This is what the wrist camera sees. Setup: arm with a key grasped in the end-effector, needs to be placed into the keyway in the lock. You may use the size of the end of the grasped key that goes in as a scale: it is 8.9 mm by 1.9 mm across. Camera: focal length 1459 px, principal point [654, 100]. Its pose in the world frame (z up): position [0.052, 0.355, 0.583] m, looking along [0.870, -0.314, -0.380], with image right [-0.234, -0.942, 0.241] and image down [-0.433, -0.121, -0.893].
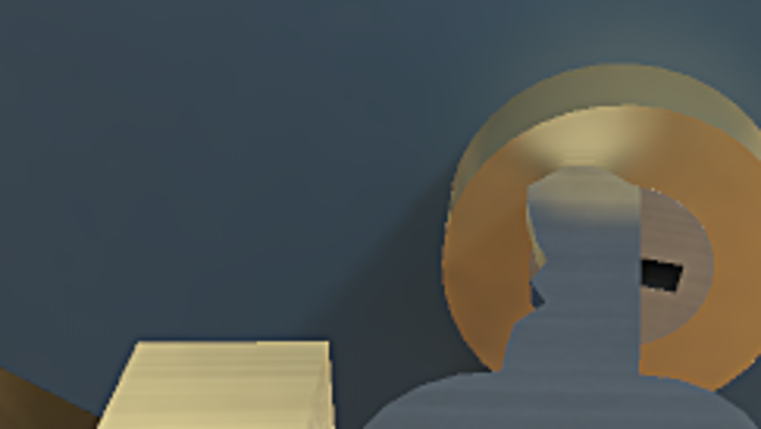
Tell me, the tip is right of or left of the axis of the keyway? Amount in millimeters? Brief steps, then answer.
Tip at [583, 176], keyway at [622, 268]
Gap along the axis ≈ 0.3 mm
Pushed straight in, it lands at [583, 174]
Its miss has a component of 33.9 px left
Scale that way ≈ 12.63 px/mm
Offset = 33.9 / 12.63 = 2.7 mm
Answer: Left, 2.7 mm
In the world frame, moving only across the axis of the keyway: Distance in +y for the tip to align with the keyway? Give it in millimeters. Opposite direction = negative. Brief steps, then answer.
Move right ≈ 2.7 mm, along [-0.18, -0.95, 0.27]
Move away from the camera ≈ 8.6 mm, along [-0.05, -0.27, -0.96]
y: 2.7 × -0.95 + 8.6 × -0.27 = -4.9 mm
Answer: -4.9
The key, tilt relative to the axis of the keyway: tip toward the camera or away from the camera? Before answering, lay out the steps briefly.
Tip at [583, 176]
20 mm back along its center line: [571, 341]
If it were straight, that would be at [587, 314]
The difference has a component of 27.3 px away from the camera
At about 12.97 px/mm, that's 27.3 / 12.97 = 2.1 mm
Its rear end leans asin(2.1 / 20) = 6° that way, so its tip points toward the camera
Answer: Toward
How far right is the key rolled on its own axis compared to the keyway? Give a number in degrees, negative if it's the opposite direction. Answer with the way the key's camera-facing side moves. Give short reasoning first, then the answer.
Across its tip, its midline runs from [565, 176] to [600, 176]
Matched to the keyway, that would run from [566, 173] to [599, 179]
So it's rolled about 12° left
Answer: -12
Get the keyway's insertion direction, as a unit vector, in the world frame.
[0.98, -0.18, 0.00]
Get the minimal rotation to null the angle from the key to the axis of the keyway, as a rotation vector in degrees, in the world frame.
[1, 7, 1]
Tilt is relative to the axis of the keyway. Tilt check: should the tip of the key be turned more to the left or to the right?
left
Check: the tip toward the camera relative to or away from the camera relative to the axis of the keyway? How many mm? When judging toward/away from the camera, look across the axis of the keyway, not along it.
Toward, 8.6 mm
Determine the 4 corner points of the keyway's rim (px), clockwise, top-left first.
[566, 243], [684, 265], [676, 292], [559, 271]
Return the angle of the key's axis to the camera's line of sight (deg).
33°
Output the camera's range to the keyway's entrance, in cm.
11.8 cm
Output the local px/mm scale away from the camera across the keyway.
10.8
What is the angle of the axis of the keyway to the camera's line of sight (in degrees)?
30°
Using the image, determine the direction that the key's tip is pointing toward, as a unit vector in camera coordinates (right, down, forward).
[-0.01, -0.50, 0.87]
